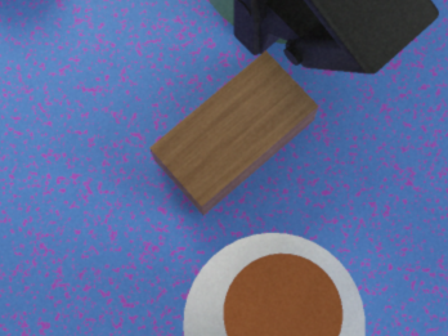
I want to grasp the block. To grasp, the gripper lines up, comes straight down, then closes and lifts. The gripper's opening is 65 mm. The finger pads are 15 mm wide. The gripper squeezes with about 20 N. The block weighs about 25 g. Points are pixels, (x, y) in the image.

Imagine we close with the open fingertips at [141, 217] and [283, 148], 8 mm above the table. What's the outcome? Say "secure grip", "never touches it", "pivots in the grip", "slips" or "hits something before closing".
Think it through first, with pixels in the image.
Way in: a finger hits the block at [277, 122].
Answer: hits something before closing
